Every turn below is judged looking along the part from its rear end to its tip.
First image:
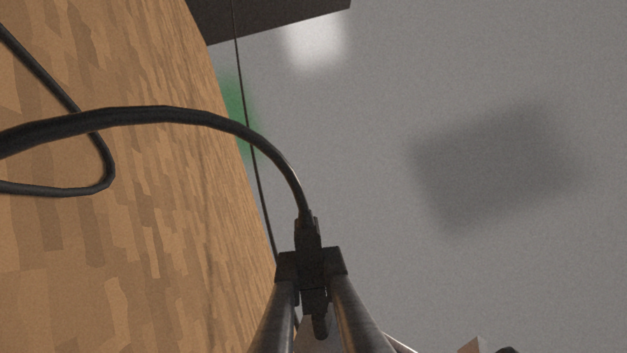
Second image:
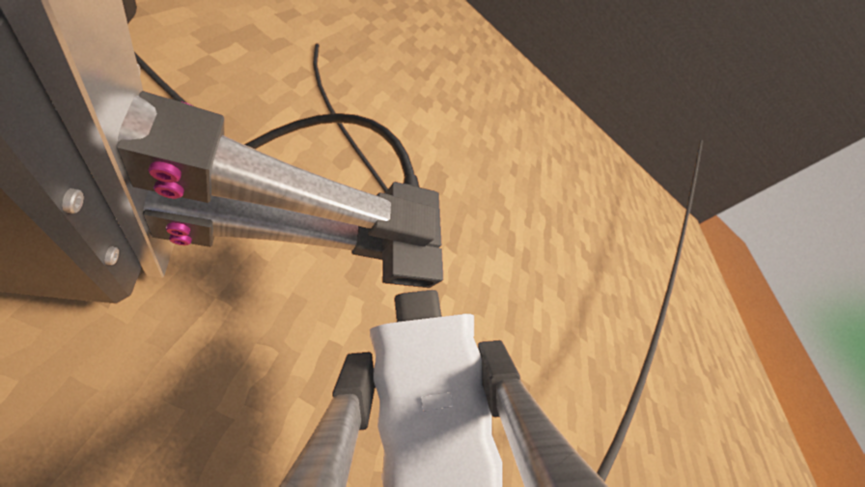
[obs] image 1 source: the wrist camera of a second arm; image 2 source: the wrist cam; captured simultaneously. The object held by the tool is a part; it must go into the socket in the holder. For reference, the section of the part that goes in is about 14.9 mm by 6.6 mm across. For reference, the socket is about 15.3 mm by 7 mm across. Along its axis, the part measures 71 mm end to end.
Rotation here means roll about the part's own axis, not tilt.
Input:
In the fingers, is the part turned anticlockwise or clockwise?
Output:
clockwise
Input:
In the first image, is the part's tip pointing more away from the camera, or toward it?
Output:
toward
